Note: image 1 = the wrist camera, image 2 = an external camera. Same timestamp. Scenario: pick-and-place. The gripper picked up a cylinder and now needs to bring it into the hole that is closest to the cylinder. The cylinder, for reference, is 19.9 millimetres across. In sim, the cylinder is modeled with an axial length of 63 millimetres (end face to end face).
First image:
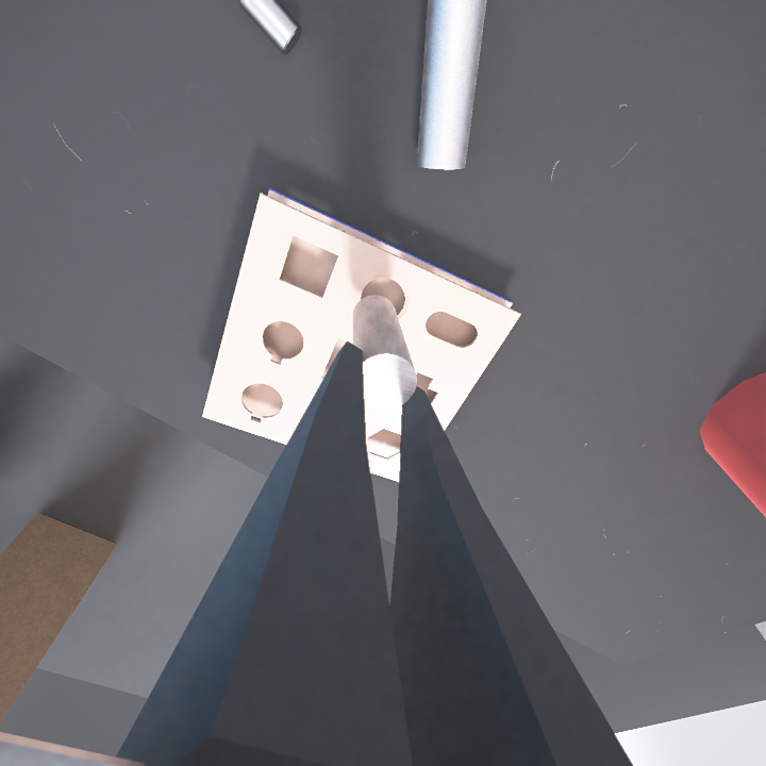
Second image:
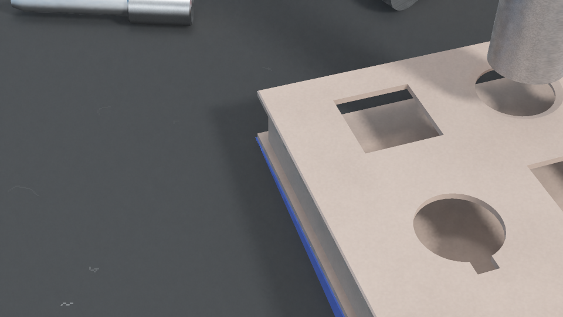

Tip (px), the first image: (374, 316)
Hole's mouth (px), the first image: (383, 300)
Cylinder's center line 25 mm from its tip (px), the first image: (377, 337)
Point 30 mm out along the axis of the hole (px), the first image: (383, 324)
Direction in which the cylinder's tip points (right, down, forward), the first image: [-0.07, -0.48, 0.87]
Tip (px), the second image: (526, 62)
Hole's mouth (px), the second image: (515, 87)
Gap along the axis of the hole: 12 mm
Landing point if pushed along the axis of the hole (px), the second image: (517, 100)
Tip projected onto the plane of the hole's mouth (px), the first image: (374, 307)
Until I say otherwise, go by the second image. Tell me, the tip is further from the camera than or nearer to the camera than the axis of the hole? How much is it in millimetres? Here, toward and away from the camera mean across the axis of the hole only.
5 mm nearer
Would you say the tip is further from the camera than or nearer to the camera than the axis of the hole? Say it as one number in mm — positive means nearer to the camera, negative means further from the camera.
5
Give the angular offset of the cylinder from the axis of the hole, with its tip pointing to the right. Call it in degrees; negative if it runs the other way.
0
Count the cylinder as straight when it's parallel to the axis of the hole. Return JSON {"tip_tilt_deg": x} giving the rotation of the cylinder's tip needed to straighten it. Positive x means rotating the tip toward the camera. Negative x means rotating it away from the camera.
{"tip_tilt_deg": -5}
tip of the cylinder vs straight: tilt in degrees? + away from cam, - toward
-5°
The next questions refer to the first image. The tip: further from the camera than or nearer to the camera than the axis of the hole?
Further
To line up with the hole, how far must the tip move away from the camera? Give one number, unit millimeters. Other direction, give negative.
-3
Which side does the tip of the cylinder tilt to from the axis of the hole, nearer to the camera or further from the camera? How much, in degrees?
2° further
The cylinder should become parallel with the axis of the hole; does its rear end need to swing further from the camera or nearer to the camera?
Further
